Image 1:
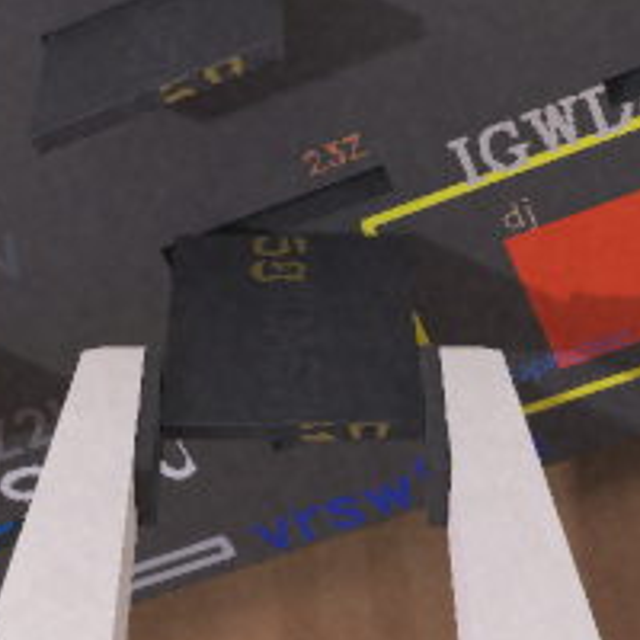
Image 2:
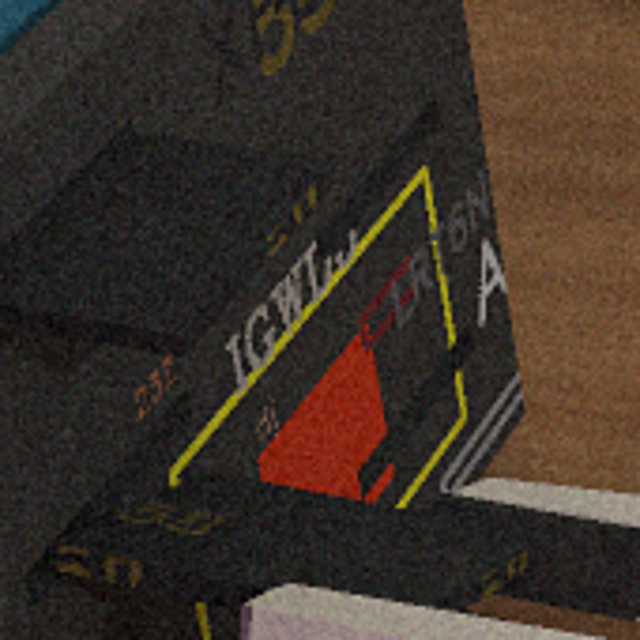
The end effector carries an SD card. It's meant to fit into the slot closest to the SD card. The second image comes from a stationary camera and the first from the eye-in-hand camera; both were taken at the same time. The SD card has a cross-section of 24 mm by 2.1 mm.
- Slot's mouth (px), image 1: (276, 219)
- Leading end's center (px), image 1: (290, 242)
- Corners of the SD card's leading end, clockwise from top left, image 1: (174, 234), (406, 233), (405, 250), (175, 251)
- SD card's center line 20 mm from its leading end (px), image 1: (291, 354)
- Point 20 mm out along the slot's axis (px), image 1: (276, 330)
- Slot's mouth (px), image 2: (111, 494)
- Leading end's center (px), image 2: (132, 517)
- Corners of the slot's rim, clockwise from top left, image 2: (186, 387), (192, 419), (31, 610), (23, 576)
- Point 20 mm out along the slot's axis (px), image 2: (323, 538)
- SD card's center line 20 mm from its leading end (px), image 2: (344, 561)
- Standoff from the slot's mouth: 1.1 mm
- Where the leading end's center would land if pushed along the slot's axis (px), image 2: (120, 514)
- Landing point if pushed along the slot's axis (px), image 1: (290, 236)

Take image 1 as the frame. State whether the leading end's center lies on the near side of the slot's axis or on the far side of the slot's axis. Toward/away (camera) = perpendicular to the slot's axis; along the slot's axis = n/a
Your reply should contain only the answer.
Far side

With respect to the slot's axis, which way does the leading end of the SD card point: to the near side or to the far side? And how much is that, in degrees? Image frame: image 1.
0°

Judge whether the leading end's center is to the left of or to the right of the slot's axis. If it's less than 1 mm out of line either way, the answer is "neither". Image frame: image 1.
Right

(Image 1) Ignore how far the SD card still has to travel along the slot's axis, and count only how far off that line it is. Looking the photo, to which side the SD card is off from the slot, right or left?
Right

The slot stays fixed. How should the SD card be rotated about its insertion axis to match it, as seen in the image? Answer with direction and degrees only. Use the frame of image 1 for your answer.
counterclockwise 24 degrees

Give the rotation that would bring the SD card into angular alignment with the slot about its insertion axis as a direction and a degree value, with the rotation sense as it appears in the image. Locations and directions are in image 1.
anticlockwise 24 deg
